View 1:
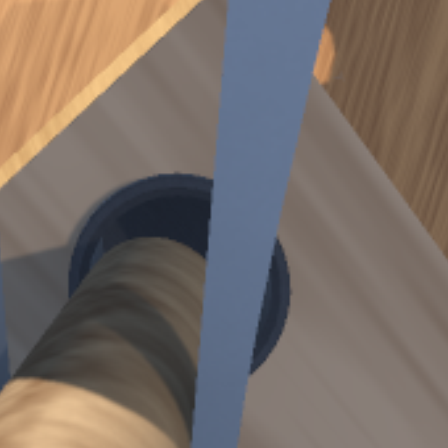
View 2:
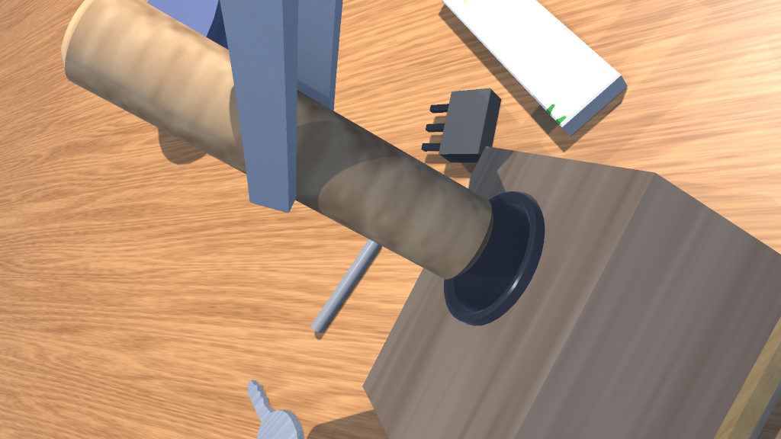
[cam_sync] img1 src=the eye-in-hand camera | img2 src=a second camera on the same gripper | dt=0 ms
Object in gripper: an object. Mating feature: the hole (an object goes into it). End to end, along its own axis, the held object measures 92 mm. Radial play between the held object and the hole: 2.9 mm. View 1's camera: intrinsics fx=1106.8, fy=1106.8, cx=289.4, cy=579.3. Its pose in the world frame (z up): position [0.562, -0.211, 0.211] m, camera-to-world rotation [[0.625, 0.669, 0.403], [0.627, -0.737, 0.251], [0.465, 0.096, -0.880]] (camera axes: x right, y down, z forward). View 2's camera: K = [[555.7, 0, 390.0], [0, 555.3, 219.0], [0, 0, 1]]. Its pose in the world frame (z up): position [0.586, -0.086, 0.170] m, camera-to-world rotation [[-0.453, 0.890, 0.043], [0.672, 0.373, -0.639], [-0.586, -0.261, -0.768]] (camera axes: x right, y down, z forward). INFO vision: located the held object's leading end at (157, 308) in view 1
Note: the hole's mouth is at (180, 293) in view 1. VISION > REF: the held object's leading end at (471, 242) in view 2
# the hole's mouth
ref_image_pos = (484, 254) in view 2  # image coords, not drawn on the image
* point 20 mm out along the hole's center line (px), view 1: (181, 327)
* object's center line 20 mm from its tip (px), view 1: (135, 352)
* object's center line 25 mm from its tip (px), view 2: (379, 191)
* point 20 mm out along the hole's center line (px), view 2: (412, 218)
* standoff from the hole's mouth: 2.4 mm
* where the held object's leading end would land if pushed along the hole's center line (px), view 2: (479, 246)
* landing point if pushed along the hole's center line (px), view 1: (157, 304)

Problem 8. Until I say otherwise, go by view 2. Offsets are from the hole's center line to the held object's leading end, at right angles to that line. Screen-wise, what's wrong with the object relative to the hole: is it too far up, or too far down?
It's too far up on the screen.

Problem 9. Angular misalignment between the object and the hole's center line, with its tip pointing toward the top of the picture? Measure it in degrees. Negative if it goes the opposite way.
-2.2

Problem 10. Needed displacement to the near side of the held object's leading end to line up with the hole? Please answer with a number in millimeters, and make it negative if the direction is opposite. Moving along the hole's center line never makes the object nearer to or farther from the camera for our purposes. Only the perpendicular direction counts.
+3.6

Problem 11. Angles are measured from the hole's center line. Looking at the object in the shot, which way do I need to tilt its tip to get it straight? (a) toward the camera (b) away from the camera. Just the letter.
b

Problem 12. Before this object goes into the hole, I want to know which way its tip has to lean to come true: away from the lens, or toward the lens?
Away from the lens
